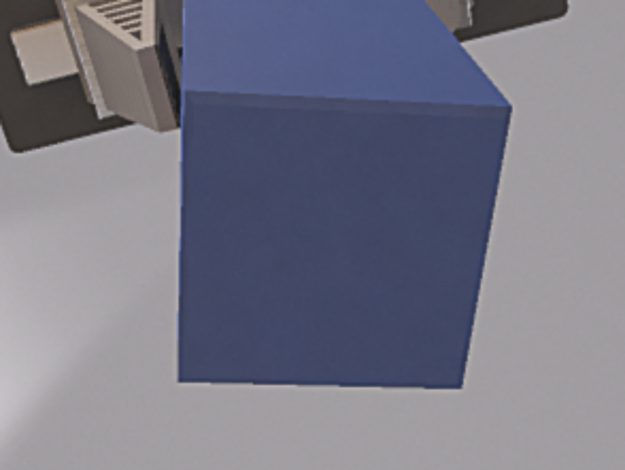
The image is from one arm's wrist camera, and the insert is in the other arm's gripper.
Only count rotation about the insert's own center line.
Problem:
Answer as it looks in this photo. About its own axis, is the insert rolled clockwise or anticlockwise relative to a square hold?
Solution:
Clockwise
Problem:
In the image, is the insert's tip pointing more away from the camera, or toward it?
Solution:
Toward
